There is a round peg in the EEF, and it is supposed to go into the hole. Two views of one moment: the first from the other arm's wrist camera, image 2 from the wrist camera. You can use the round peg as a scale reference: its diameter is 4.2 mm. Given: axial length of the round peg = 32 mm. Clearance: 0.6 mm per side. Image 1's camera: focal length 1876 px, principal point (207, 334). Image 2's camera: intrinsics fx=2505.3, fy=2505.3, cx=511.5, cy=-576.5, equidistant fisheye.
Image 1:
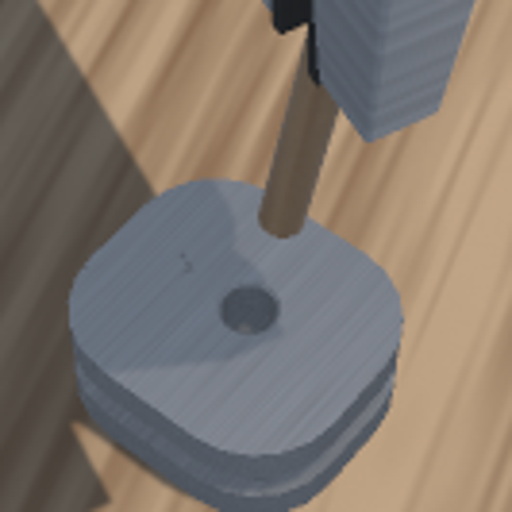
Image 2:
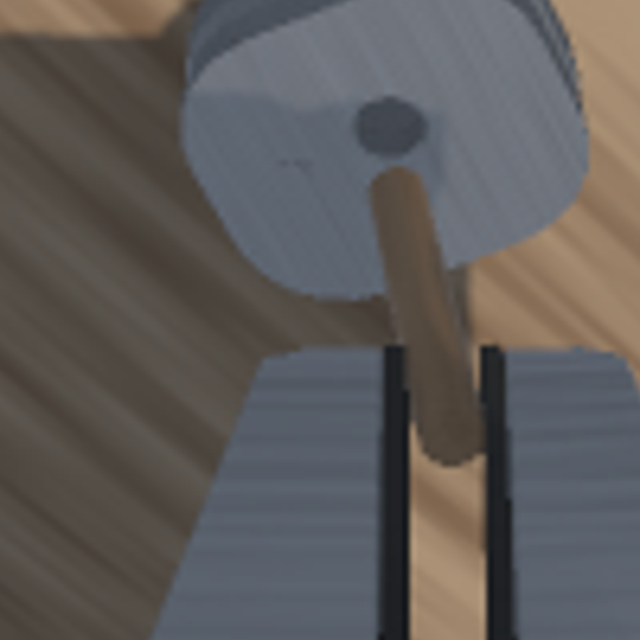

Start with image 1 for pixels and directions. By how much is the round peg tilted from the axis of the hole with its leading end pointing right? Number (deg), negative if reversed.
-8

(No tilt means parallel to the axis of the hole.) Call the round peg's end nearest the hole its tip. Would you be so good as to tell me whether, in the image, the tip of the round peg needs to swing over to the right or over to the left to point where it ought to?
It needs to swing 8° over to the right.
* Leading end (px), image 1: (281, 218)
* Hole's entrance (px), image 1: (249, 307)
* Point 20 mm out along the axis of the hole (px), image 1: (251, 178)
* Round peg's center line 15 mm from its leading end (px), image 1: (311, 115)
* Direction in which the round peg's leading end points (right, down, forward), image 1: [-0.13, 0.51, 0.85]
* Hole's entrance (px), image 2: (389, 130)
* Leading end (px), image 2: (397, 193)
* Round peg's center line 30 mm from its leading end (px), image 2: (448, 416)
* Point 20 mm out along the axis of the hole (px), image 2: (395, 283)
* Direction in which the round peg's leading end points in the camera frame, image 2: [-0.14, -0.17, 0.97]
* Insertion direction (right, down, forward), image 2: [-0.06, -0.28, 0.96]
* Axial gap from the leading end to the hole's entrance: 12.9 mm
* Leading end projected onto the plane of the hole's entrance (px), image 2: (393, 99)
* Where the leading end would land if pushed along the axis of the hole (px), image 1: (278, 298)

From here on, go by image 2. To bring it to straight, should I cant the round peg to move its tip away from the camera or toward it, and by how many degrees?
Tip toward the camera, 6°
